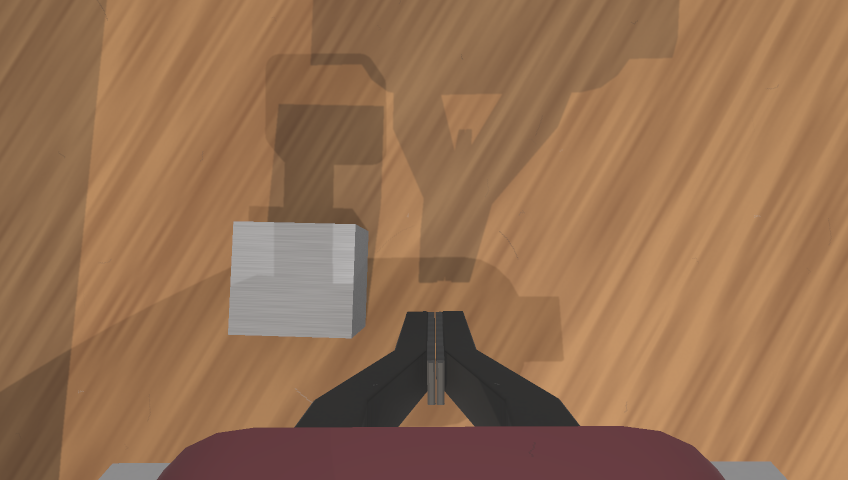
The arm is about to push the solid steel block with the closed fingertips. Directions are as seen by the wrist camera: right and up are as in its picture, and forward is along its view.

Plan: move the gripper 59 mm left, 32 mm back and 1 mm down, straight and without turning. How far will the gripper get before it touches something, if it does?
About 16 mm

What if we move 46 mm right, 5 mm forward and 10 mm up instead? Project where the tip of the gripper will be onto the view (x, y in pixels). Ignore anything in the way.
(584, 292)

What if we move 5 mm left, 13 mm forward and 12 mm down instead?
(419, 360)
